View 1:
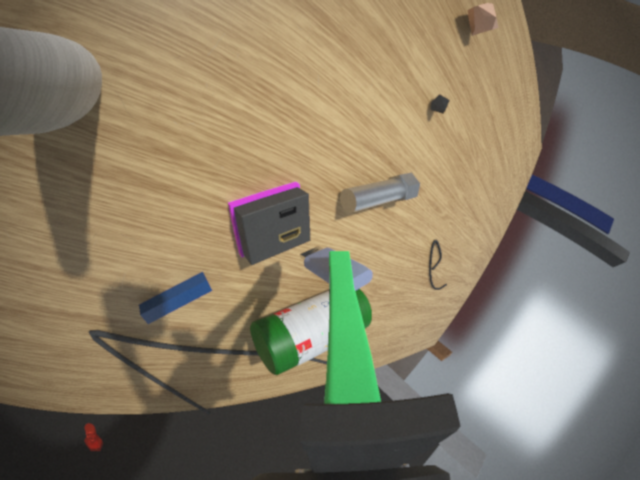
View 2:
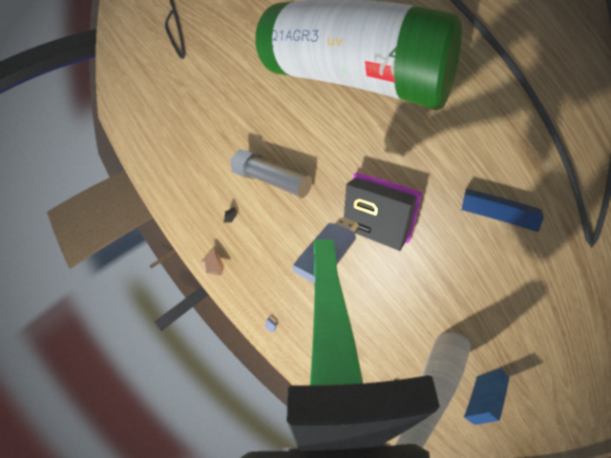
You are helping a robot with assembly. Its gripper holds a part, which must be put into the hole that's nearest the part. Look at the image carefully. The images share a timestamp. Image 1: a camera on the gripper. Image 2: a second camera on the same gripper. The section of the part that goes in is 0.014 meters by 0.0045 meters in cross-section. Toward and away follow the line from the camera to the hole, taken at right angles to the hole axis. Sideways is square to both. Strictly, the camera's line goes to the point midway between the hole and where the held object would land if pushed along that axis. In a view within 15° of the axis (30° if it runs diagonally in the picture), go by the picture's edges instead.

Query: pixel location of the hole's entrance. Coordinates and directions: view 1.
x=290, y=235
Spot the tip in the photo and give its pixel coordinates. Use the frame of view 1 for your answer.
x=309, y=252
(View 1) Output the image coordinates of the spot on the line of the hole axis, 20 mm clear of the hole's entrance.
x=306, y=249
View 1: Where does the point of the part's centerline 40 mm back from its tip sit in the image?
x=351, y=277
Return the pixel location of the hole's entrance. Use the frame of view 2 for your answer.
x=365, y=206
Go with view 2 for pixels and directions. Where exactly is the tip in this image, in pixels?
x=349, y=221
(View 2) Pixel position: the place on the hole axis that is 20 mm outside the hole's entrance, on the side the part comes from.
x=352, y=219
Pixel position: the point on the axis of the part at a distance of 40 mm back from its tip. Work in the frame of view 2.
x=312, y=267
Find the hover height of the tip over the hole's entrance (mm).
24 mm
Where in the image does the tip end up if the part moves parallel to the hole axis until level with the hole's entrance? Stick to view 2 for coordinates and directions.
x=365, y=206
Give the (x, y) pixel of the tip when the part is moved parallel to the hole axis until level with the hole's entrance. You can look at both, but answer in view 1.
x=290, y=235
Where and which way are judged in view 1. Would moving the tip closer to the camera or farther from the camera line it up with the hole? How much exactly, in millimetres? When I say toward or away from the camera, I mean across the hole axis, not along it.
0 mm
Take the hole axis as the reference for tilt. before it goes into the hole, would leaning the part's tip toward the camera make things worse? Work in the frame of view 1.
no
